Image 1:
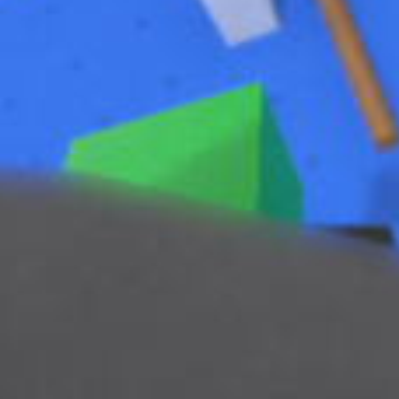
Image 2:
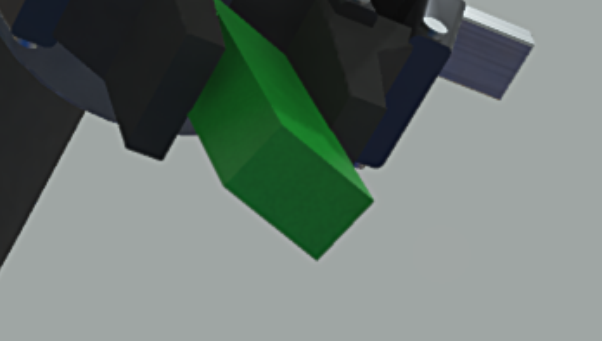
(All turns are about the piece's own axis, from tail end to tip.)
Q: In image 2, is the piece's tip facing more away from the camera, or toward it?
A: Toward
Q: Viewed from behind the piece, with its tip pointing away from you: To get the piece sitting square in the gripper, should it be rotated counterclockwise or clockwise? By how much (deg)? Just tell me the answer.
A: Clockwise, 18.4°
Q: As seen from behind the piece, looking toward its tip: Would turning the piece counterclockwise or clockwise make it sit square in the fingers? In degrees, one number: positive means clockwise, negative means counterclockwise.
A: +18.4
